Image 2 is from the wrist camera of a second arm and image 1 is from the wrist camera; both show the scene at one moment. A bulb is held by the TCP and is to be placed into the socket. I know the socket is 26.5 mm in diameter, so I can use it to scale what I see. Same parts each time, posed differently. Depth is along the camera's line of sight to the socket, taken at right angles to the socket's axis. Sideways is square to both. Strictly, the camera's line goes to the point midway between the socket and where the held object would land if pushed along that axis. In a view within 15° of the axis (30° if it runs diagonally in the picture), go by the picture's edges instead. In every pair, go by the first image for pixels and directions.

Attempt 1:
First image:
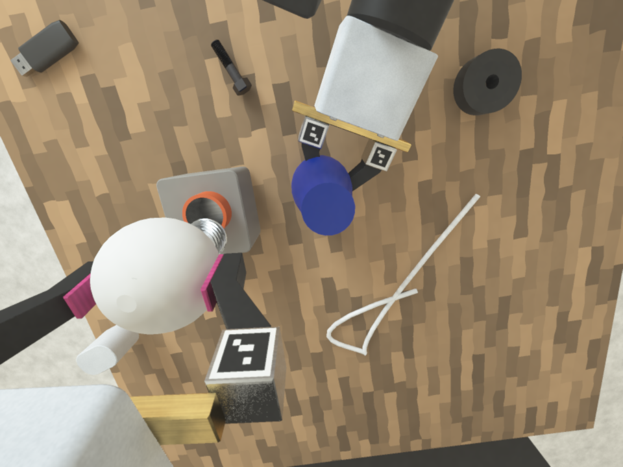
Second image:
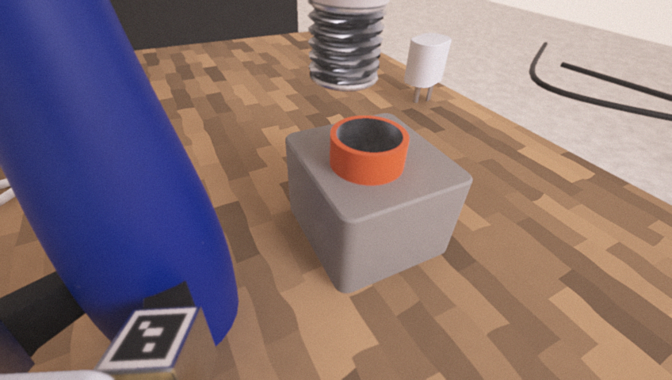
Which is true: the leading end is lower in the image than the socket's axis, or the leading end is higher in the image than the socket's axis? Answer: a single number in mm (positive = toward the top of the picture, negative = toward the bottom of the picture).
-9.3
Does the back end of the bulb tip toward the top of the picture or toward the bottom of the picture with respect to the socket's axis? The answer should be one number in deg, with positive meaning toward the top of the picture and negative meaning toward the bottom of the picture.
1
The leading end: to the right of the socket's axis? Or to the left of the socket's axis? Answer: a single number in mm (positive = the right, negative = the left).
8.7
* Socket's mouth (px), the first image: [204, 216]
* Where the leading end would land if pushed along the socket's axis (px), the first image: [218, 228]
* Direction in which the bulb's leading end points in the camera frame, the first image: [0.00, -0.28, 0.96]

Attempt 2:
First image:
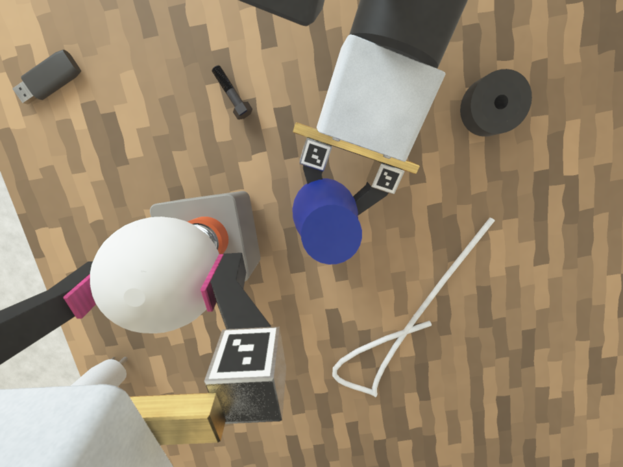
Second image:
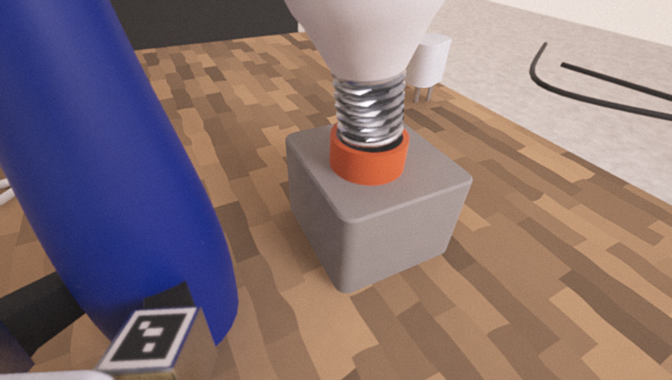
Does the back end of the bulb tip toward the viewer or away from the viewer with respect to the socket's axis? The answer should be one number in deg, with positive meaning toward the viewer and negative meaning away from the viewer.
7
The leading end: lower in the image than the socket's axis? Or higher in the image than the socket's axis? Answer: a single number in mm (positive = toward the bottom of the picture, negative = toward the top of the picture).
-0.1
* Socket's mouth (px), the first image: [198, 242]
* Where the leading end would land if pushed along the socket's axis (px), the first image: [198, 242]
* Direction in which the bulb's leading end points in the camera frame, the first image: [-0.13, -0.20, 0.97]

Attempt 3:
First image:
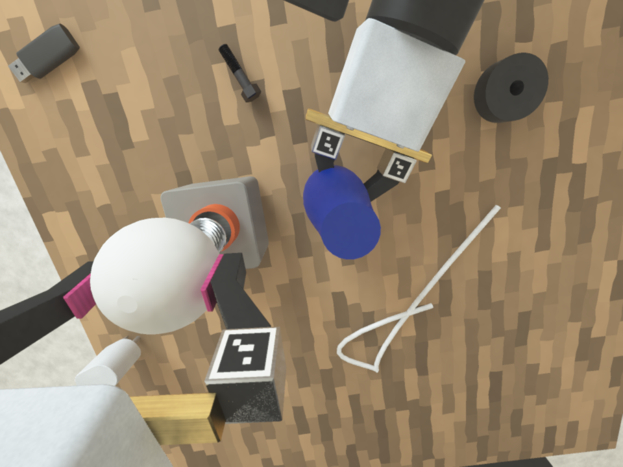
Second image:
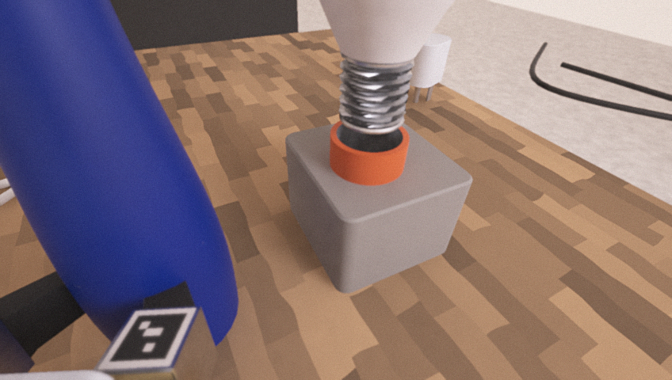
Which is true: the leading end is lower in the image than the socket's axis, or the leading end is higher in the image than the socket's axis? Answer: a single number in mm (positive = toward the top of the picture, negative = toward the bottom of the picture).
-2.2
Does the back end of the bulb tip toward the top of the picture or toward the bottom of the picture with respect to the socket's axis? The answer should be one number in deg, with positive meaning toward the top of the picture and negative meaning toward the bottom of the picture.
0
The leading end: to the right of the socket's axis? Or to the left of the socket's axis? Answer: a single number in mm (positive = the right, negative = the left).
-0.9
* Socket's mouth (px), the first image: [211, 230]
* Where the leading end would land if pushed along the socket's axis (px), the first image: [210, 234]
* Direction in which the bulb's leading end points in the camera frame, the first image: [-0.01, -0.29, 0.96]
